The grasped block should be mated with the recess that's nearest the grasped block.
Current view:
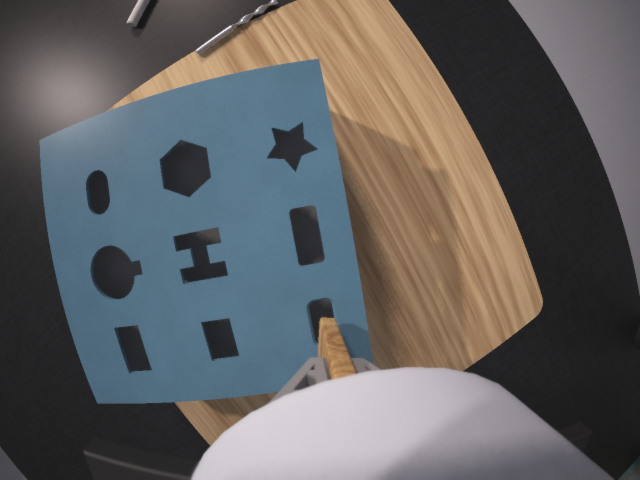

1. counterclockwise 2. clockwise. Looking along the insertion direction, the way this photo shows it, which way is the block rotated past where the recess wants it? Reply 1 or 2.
2
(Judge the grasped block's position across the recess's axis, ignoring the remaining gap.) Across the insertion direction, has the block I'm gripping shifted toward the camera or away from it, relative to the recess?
It has shifted away from the camera.
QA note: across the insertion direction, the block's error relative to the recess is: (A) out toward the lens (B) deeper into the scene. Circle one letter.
B
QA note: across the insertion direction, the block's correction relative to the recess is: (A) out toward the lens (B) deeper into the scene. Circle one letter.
A
